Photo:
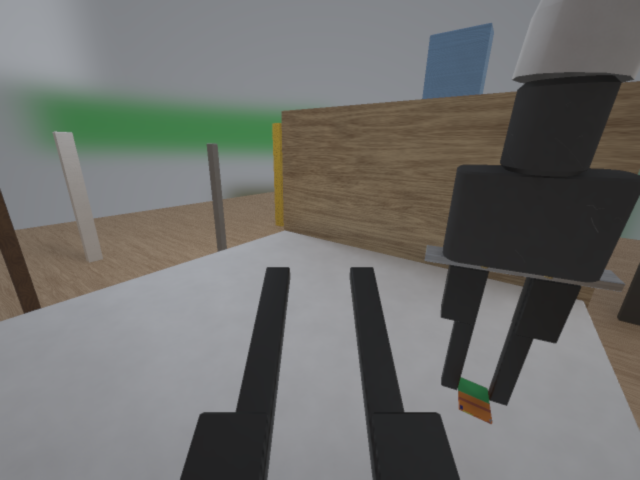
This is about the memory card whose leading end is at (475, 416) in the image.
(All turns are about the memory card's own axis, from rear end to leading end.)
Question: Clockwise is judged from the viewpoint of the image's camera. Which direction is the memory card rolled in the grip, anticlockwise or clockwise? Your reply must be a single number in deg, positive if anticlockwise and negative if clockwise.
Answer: -10
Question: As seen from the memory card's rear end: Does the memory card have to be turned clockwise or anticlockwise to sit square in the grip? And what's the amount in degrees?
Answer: Clockwise, 10°
